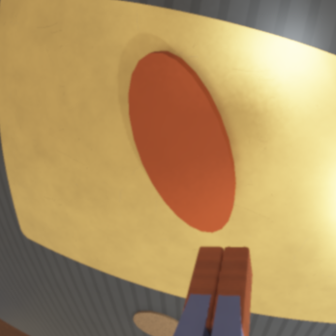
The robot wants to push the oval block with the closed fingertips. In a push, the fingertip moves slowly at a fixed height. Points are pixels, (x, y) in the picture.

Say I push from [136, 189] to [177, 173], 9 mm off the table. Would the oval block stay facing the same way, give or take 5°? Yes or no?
No
